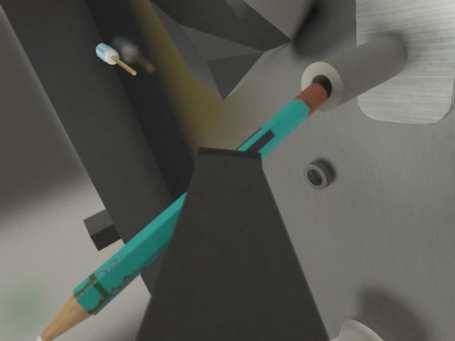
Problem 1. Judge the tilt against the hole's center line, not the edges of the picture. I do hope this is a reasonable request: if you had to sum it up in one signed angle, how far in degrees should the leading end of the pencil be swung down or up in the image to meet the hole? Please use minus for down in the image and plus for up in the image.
-13.0°
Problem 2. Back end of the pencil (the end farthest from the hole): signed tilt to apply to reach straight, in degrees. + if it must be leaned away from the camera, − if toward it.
-3.2°
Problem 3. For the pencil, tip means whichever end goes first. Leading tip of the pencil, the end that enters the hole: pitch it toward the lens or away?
Away
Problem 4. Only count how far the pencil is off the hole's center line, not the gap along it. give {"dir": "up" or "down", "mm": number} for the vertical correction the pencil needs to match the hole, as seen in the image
{"dir": "up", "mm": 1.4}
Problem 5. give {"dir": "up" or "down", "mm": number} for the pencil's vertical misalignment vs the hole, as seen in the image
{"dir": "down", "mm": 1.4}
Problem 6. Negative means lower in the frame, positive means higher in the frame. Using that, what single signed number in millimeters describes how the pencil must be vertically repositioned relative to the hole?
+1.4 mm
